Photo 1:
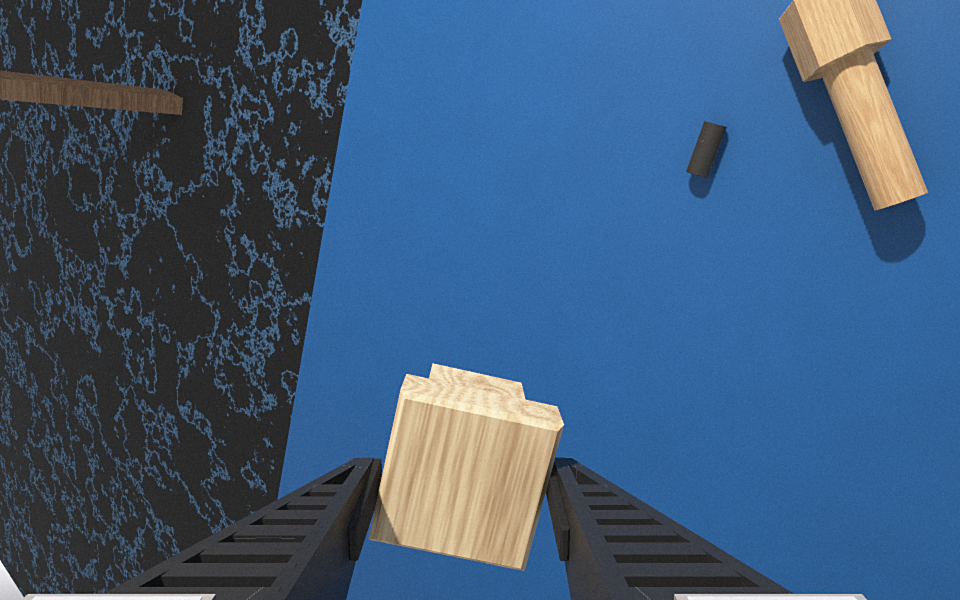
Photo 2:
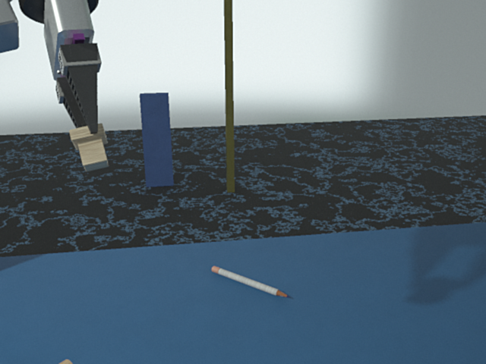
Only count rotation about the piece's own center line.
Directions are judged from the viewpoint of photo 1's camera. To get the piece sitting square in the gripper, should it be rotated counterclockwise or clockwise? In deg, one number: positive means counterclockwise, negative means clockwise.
13
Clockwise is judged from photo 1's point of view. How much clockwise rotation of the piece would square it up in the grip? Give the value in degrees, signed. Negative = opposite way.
-13
